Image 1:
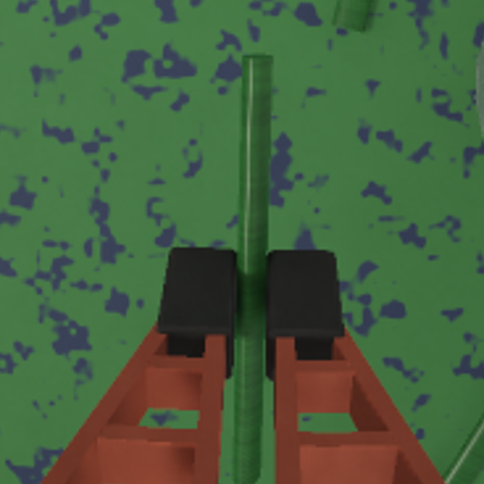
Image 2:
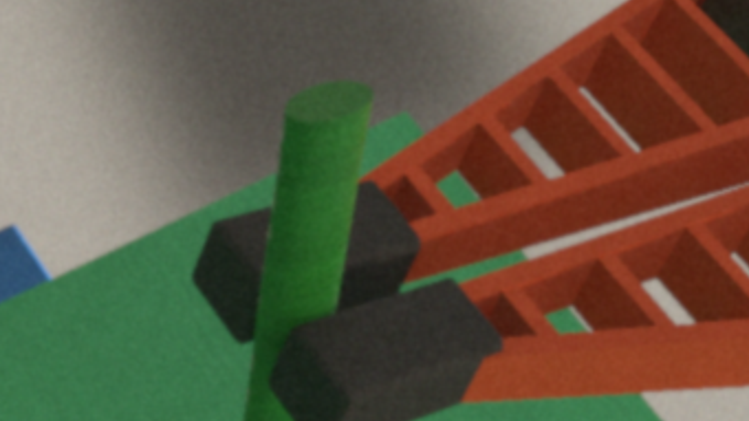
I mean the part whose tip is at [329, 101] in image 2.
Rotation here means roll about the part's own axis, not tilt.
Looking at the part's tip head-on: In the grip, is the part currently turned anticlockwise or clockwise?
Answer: clockwise
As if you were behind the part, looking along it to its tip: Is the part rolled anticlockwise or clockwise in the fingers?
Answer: anticlockwise
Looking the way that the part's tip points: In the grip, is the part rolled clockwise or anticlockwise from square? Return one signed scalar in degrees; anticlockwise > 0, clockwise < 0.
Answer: +10
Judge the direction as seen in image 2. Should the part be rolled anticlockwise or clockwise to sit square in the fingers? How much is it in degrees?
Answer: anticlockwise, 10°
